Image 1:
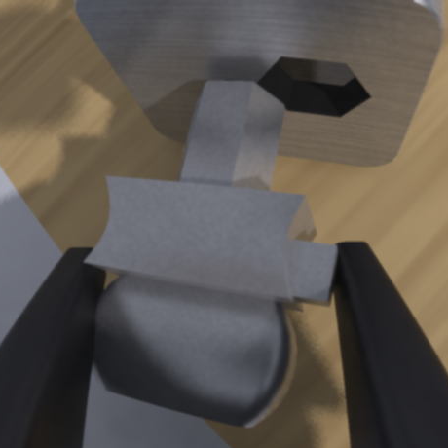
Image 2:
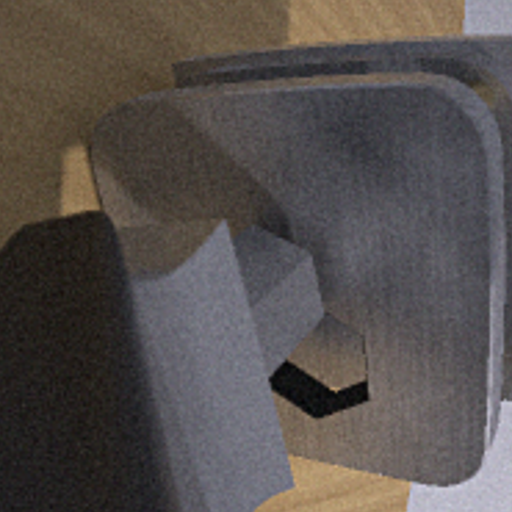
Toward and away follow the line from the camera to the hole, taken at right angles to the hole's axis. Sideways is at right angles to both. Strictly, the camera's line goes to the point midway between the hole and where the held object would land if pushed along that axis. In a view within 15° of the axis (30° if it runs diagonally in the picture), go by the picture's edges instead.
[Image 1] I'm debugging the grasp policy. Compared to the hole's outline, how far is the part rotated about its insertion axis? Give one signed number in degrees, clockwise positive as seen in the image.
-5°
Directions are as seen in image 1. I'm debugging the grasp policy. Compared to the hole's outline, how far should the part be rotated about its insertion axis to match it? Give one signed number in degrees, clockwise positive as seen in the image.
5°
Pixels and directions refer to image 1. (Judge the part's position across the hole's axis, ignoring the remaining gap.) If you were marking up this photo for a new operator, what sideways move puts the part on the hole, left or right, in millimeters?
Right, 12.3 mm
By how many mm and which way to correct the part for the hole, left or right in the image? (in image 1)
12.3 mm right
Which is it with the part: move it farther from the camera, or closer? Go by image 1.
Move it closer to the camera, 4.9 mm.
